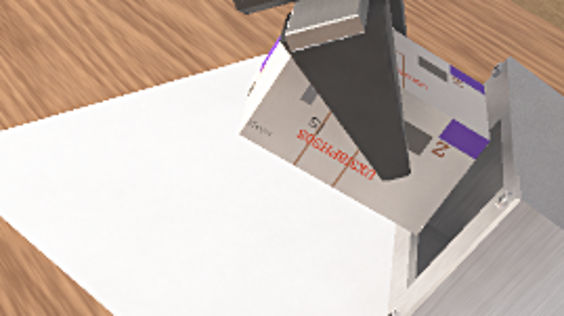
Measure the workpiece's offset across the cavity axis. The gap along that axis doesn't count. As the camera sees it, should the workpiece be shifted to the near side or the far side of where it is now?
the near side
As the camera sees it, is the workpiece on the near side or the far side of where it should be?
the far side
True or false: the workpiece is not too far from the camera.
False
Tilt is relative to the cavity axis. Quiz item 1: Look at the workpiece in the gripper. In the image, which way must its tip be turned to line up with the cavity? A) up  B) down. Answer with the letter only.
B
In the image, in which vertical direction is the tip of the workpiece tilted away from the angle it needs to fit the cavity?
Up
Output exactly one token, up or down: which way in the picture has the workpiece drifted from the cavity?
up
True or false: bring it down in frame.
True
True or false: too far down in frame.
False
